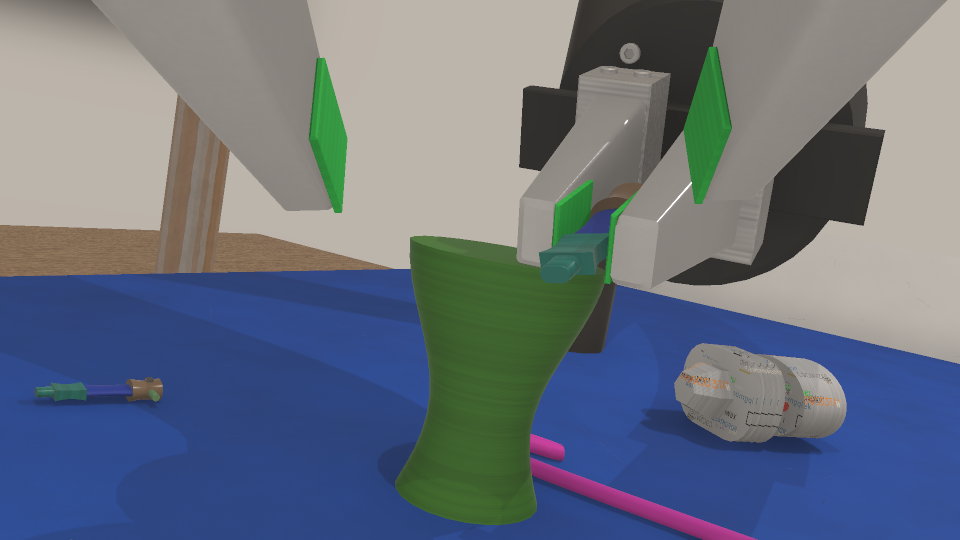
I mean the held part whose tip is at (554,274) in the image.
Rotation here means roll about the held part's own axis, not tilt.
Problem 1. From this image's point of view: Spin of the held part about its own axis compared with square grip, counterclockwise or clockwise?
counterclockwise
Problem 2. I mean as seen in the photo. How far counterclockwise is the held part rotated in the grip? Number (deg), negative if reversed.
+12
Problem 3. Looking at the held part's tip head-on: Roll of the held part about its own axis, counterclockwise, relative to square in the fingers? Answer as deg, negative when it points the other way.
+12
